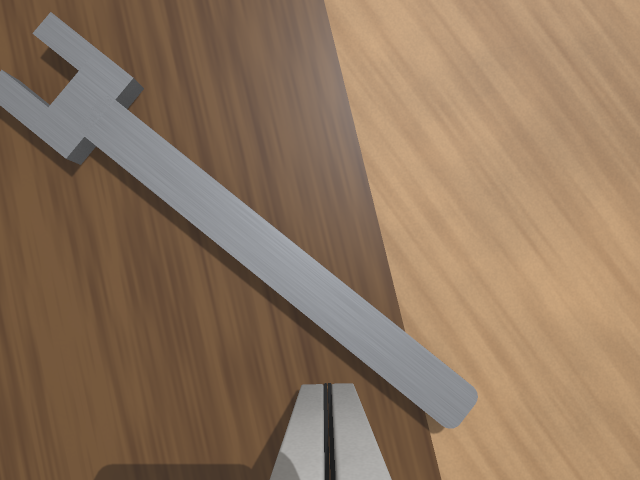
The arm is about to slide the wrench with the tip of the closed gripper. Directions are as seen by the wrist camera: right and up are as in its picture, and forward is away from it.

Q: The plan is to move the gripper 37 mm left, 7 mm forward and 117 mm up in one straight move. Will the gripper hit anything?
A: Yes
